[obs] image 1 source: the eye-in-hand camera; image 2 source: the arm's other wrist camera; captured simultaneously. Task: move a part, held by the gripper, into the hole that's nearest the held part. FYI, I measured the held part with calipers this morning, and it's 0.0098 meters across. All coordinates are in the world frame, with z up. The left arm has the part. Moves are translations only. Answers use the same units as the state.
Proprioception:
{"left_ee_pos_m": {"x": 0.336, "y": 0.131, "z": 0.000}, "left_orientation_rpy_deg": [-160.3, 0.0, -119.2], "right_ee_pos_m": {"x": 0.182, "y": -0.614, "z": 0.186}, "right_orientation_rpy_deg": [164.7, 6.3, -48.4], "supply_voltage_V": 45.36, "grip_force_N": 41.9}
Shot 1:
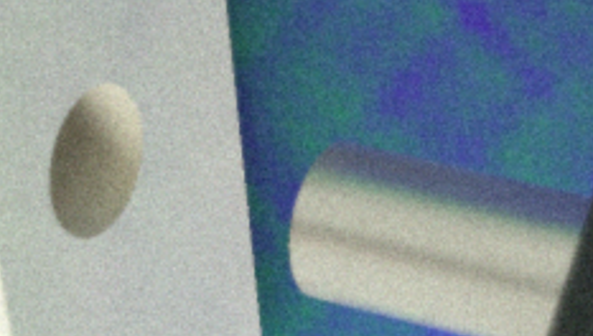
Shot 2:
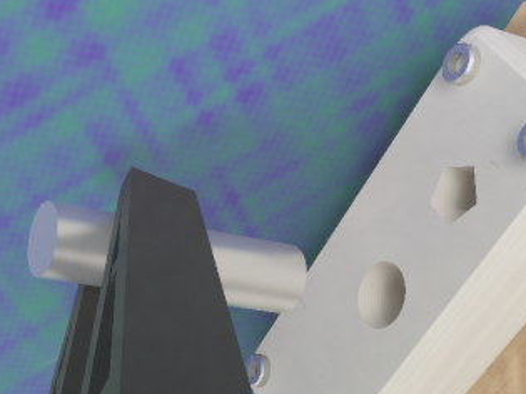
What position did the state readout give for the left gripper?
{"x": 0.336, "y": 0.131, "z": 0.000}
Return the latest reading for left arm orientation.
[-160.3, 0.0, -119.2]
